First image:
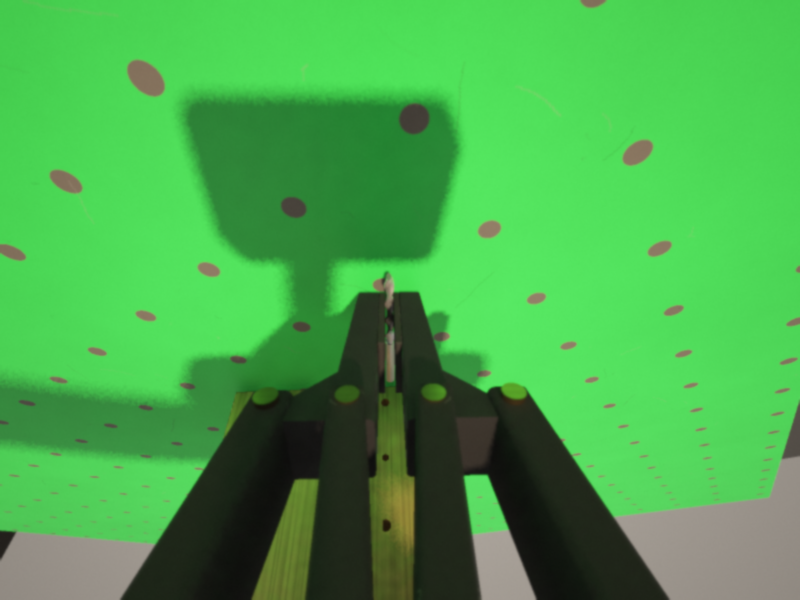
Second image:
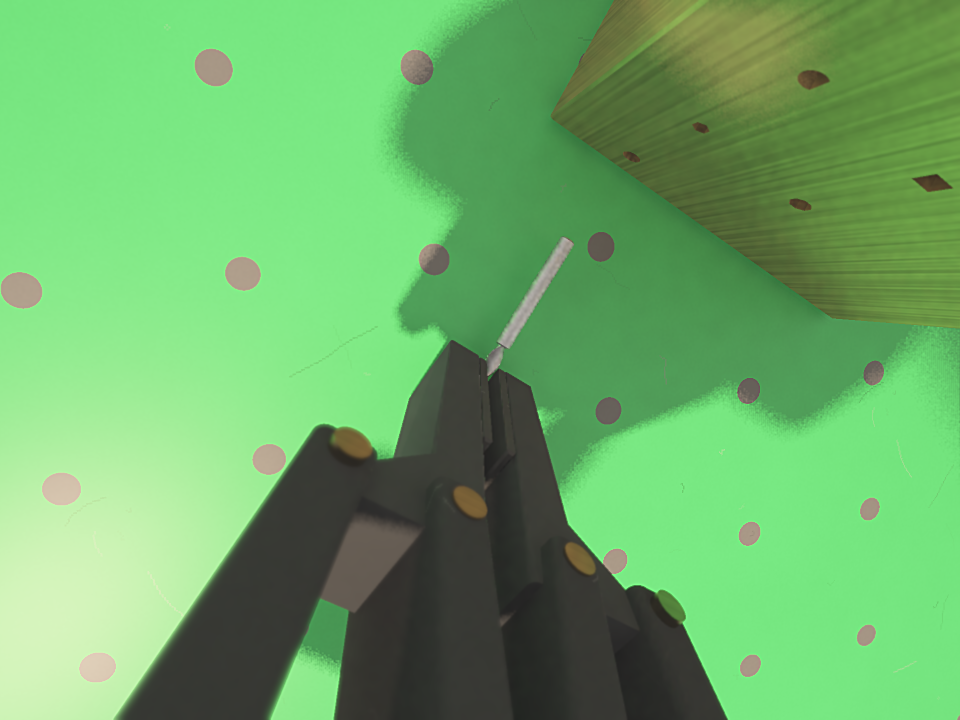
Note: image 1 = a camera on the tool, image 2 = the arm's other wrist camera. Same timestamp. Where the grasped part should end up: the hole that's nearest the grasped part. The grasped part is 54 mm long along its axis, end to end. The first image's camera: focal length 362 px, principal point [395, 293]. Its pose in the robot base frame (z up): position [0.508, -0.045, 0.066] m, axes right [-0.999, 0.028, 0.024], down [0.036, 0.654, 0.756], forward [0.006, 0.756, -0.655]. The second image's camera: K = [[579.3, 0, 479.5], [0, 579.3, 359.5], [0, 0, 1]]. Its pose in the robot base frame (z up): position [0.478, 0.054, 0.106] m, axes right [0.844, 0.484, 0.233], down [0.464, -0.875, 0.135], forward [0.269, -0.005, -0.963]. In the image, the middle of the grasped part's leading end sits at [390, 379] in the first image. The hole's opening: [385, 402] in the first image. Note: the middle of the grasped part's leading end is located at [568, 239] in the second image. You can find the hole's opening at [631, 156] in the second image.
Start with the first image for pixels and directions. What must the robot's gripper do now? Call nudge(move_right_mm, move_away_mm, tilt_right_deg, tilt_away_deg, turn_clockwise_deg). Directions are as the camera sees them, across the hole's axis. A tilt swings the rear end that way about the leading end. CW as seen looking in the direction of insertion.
nudge(-3.0, -0.2, -2, -4, 0)

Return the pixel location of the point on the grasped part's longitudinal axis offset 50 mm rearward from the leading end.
[388, 286]

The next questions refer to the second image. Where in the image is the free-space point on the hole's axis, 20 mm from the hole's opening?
[581, 247]

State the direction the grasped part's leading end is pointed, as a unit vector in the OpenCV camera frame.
[0.53, -0.85, -0.06]

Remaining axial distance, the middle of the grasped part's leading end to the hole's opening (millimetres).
20 mm

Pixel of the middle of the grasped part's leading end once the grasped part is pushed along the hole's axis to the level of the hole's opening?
[618, 148]

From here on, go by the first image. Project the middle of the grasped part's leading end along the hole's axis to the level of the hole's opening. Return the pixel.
[392, 401]

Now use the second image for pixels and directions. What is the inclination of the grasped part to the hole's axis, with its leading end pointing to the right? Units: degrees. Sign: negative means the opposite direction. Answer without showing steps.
3.0

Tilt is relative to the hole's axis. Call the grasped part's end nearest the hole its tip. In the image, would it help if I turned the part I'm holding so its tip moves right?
No

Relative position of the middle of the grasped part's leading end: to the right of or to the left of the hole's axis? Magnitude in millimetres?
left, 3 mm

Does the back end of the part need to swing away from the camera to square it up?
No
